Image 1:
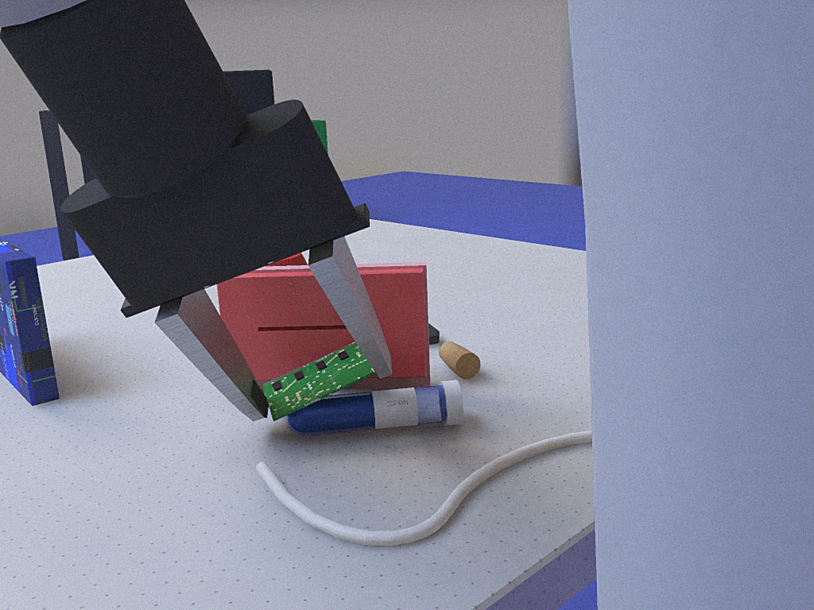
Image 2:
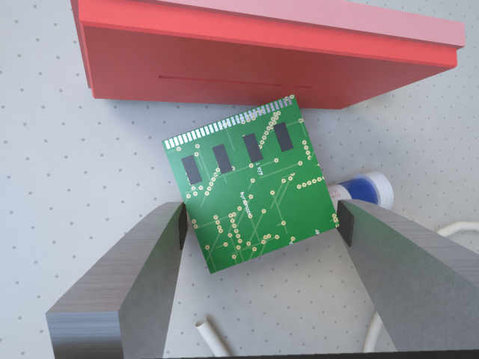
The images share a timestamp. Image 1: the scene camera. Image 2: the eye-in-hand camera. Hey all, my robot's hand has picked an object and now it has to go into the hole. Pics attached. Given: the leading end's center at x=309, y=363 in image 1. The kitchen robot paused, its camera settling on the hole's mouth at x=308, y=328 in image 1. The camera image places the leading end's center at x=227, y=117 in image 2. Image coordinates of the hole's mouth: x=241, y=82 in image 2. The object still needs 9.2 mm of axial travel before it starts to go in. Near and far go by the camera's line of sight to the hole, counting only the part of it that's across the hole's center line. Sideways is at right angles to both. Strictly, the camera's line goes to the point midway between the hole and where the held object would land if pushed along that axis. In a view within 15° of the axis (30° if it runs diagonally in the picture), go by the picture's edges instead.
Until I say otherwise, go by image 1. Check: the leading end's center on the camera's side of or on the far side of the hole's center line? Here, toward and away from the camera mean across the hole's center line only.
far side
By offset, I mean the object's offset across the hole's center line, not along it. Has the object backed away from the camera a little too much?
Yes
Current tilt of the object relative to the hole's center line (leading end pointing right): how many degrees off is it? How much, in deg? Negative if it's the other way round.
-14
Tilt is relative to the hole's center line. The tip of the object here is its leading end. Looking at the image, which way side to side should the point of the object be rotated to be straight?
Right
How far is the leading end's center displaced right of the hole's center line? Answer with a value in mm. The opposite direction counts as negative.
+9.9
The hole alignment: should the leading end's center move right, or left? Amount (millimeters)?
9.9 mm left
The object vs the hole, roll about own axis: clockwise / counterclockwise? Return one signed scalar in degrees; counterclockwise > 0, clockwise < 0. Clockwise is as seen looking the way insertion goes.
+19
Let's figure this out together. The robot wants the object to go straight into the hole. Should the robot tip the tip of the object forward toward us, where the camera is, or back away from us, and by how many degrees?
Forward toward us, 11 degrees.
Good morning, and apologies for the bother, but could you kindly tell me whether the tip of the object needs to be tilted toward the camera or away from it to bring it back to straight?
Toward
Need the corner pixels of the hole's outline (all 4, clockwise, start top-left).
x=257, y=327, x=358, y=324, x=358, y=328, x=258, y=331
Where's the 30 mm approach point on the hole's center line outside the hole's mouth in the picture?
x=300, y=344
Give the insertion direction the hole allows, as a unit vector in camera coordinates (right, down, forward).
[0.04, -0.29, 0.96]
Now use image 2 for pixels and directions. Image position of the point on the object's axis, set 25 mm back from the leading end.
x=247, y=171
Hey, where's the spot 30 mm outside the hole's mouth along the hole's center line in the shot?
x=245, y=161
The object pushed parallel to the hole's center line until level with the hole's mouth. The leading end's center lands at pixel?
x=227, y=96
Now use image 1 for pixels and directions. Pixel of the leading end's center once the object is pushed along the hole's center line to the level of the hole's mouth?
x=311, y=358
